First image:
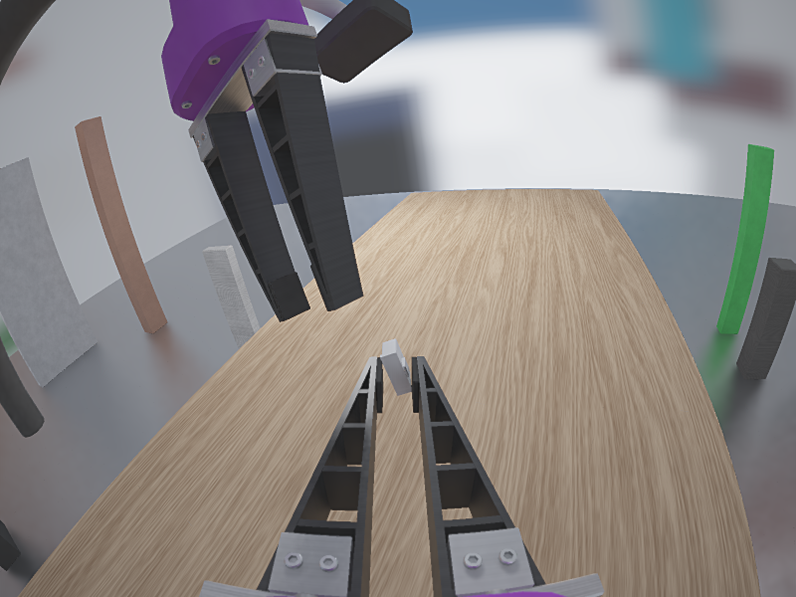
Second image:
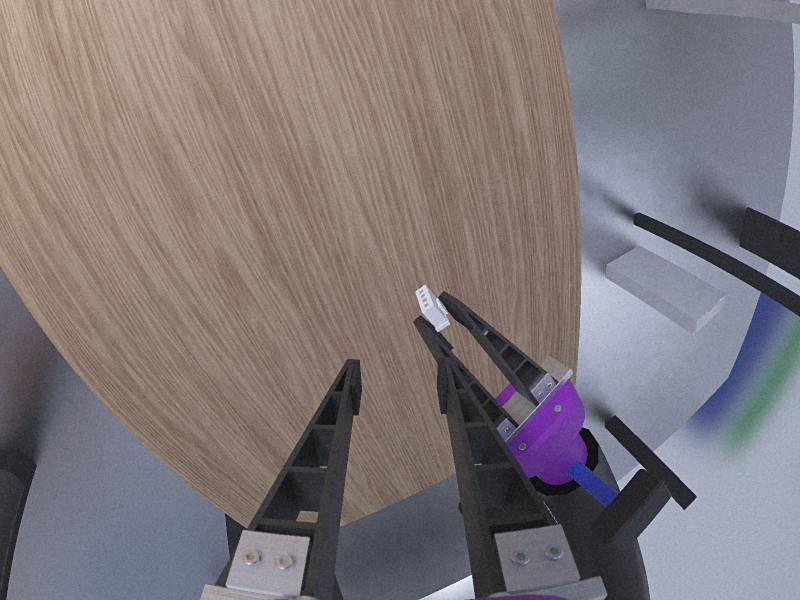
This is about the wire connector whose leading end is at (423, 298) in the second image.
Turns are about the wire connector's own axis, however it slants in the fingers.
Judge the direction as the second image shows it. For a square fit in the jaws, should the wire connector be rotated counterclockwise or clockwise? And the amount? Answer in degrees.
Counterclockwise, 19°

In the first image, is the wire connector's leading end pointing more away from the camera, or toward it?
Away

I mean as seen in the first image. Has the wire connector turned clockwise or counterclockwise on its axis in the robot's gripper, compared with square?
Counterclockwise

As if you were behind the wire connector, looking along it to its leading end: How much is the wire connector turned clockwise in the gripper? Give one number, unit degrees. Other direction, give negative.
-19

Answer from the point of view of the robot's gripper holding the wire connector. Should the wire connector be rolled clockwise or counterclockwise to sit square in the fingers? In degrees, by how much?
Clockwise, 19°
